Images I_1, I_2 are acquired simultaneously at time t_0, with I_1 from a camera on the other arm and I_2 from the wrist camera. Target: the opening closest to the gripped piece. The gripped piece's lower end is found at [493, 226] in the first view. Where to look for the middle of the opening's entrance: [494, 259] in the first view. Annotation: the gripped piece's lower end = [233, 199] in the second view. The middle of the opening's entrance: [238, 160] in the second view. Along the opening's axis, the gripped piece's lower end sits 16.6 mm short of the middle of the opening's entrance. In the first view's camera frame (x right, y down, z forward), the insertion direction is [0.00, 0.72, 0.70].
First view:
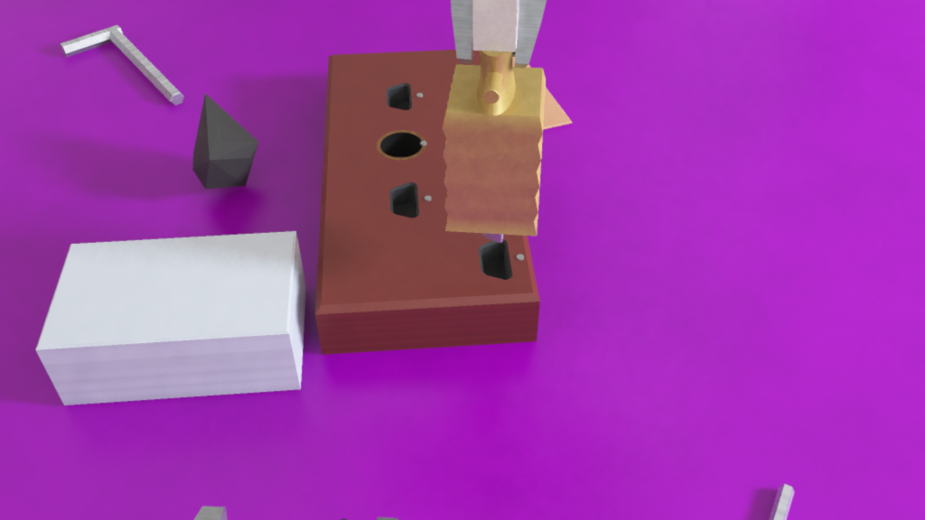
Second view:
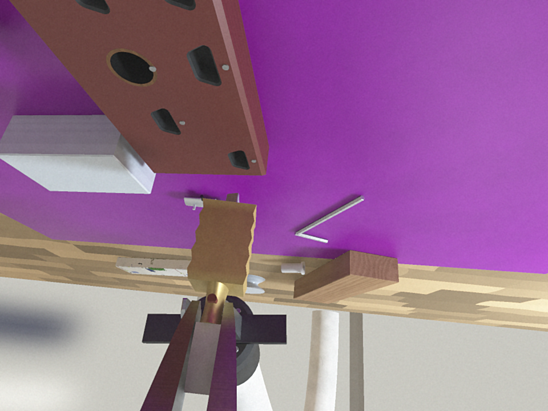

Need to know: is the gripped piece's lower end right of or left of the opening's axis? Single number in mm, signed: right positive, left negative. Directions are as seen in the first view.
-1

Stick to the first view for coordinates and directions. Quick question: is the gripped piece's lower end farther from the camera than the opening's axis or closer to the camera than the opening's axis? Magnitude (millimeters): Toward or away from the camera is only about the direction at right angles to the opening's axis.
5 mm closer

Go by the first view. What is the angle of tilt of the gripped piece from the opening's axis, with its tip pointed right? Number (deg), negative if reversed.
1

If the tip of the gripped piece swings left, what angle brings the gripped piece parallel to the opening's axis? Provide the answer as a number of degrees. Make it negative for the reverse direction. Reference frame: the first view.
1

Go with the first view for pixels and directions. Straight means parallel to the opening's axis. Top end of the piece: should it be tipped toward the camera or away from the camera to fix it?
toward

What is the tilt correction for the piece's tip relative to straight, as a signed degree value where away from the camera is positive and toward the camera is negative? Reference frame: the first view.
+3°

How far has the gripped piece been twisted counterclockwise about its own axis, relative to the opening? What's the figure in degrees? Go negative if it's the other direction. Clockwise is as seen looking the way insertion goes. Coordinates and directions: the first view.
-10

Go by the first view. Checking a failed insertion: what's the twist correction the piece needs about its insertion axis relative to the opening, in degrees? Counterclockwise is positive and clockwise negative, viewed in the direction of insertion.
10°
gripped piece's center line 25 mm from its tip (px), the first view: [495, 143]
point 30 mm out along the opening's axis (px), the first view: [497, 171]
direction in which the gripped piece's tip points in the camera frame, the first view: [0.01, 0.75, 0.66]
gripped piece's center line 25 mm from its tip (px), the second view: [223, 253]
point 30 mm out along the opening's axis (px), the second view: [228, 223]
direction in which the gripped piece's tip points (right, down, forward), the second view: [0.10, -0.88, 0.46]
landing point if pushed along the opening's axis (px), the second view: [238, 166]
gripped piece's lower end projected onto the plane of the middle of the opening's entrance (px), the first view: [492, 273]
